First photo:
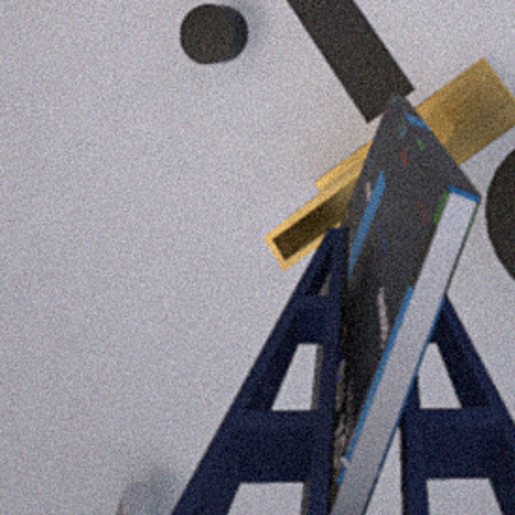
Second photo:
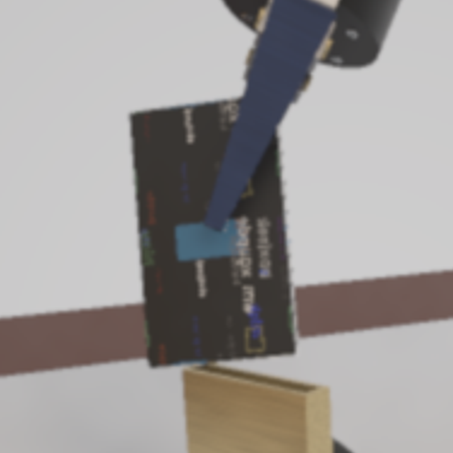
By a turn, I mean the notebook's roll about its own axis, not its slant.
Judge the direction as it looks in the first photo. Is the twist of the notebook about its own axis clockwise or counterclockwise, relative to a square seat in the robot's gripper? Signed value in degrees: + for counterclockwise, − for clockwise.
-20

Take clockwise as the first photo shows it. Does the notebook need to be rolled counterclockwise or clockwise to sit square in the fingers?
Counterclockwise
